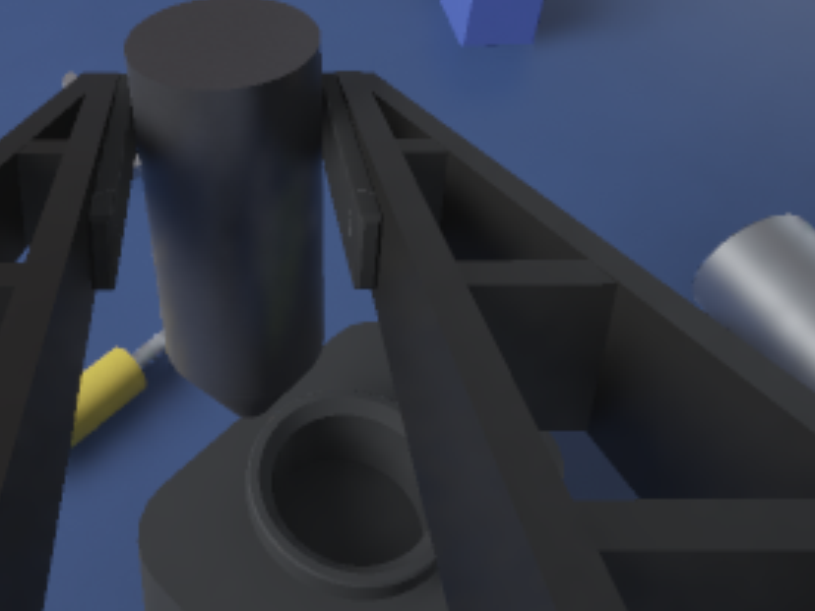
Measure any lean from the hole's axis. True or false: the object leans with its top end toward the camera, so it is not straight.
False
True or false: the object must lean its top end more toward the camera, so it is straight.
True
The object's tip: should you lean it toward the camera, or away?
away
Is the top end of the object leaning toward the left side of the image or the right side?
Left side
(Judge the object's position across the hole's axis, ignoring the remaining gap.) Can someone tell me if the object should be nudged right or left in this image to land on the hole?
It should be nudged right.
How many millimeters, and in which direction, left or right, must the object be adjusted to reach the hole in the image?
16 mm, right
